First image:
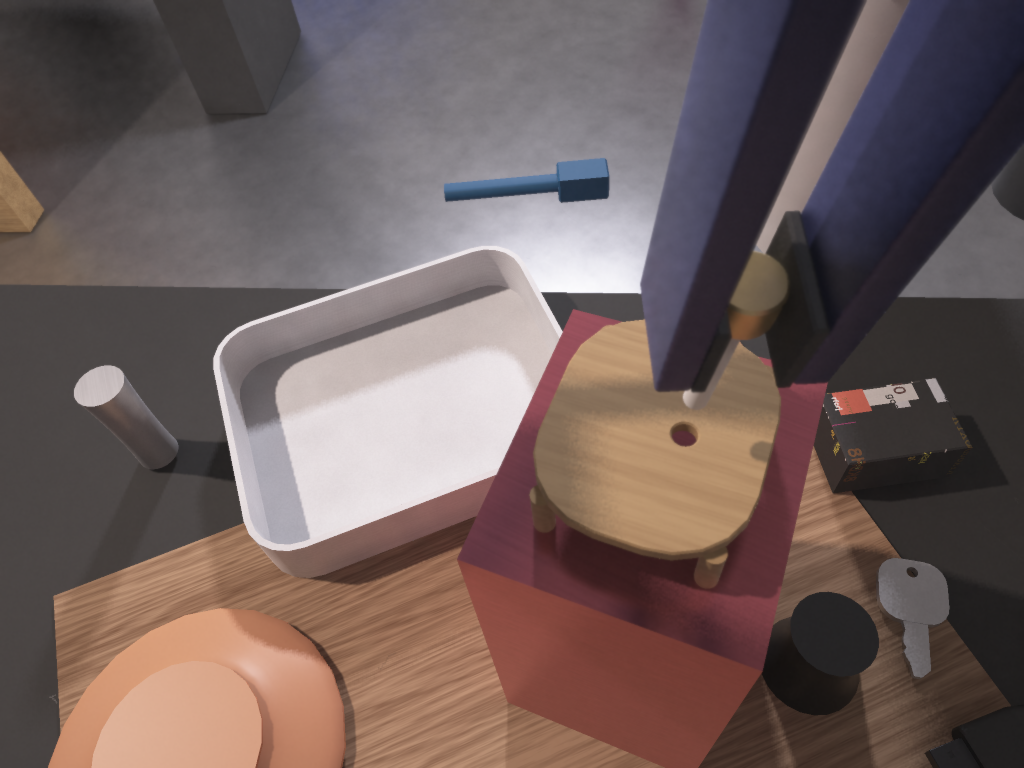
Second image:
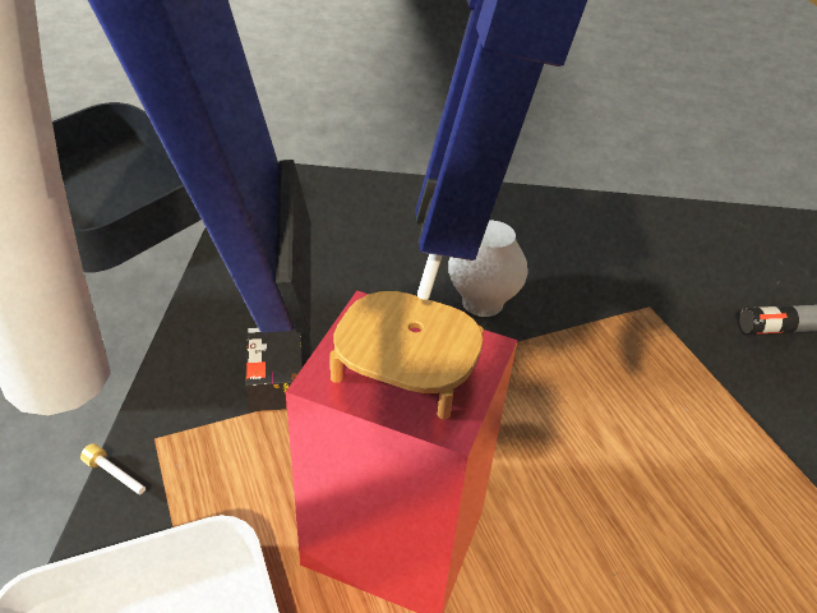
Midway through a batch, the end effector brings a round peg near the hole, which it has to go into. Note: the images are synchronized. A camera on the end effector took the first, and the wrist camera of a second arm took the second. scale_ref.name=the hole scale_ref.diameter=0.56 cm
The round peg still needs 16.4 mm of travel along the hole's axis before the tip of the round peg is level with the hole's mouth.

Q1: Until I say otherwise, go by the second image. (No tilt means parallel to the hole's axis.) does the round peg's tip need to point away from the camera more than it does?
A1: yes
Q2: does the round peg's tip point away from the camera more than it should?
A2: no
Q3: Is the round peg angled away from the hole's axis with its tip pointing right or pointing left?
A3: left
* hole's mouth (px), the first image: [684, 434]
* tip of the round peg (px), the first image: [695, 398]
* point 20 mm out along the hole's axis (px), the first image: [695, 379]
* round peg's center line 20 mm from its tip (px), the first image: [718, 350]
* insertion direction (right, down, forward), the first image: [0.08, 0.57, 0.82]
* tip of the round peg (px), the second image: [423, 295]
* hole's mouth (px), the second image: [415, 326]
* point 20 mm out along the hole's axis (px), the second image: [418, 288]
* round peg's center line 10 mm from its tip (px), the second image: [429, 274]
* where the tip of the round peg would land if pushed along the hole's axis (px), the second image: [420, 326]
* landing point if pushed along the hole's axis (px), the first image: [686, 442]
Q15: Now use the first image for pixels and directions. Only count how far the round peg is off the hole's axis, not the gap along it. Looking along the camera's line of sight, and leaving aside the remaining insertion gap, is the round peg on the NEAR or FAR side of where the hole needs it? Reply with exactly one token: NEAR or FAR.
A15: NEAR
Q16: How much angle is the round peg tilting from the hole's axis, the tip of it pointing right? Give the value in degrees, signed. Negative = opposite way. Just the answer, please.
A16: -6
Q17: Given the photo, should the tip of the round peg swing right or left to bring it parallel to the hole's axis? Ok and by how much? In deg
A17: 6° right
